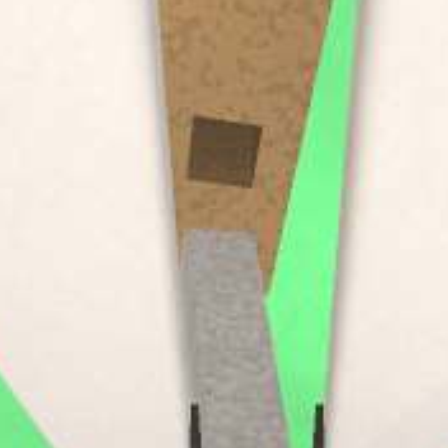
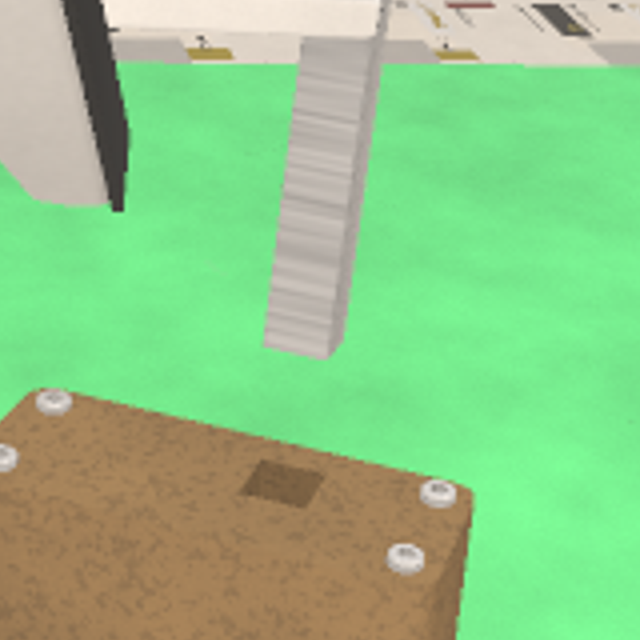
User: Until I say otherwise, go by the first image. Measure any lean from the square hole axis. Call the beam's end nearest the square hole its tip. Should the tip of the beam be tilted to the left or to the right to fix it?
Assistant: The tip should be tilted to the right.
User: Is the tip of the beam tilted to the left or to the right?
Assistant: The tip is tilted to the left.
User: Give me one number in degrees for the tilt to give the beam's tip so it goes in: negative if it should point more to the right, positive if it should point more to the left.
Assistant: -6°
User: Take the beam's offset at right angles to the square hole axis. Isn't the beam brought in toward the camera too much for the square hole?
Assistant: No
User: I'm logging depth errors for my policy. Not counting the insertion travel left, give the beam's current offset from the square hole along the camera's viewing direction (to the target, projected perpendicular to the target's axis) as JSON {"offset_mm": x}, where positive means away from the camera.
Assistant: {"offset_mm": 1}
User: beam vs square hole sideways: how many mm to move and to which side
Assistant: 1 mm, right
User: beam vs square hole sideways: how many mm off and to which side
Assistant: 1 mm, left
